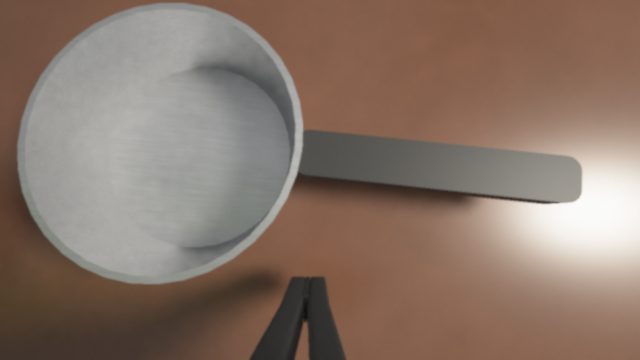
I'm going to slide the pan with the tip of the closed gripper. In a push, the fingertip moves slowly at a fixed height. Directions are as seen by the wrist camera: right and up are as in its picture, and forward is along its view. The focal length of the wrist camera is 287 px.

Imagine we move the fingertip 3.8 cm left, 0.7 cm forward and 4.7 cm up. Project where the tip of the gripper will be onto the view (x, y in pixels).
[236, 193]

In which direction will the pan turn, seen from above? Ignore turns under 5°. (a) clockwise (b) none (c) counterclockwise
b

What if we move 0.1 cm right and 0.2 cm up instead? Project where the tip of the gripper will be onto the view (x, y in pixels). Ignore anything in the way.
[310, 284]
